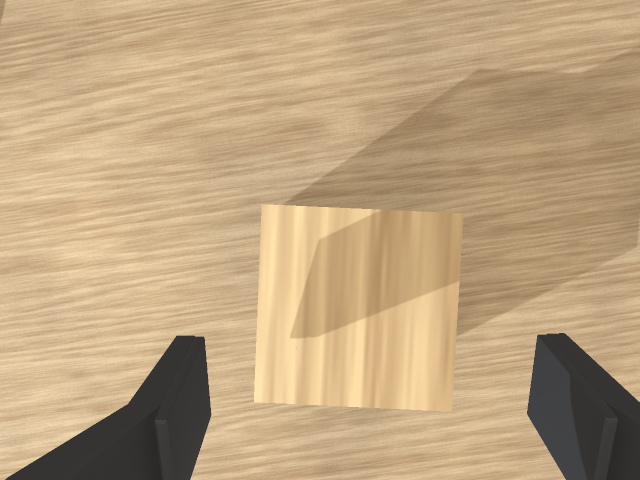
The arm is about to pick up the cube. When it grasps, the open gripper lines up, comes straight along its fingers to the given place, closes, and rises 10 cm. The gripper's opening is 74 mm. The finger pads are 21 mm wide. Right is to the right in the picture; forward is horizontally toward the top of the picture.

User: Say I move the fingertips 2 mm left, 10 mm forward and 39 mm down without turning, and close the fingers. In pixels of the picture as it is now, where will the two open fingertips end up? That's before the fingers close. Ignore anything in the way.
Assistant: (230, 303) and (475, 301)

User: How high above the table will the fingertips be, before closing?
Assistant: 35 mm

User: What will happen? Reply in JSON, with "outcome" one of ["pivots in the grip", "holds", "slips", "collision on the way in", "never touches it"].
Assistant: {"outcome": "holds"}

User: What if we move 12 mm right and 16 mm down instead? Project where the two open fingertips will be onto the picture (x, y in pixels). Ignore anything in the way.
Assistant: (270, 357) and (554, 355)

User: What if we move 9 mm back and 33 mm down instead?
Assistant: (233, 369) and (485, 368)

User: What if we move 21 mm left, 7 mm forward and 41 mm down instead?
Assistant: (168, 312) and (408, 310)

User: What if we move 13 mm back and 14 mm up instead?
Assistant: (193, 460) and (557, 459)

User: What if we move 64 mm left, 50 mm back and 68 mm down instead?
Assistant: (76, 450) and (278, 449)

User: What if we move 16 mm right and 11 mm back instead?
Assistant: (278, 423) and (600, 422)
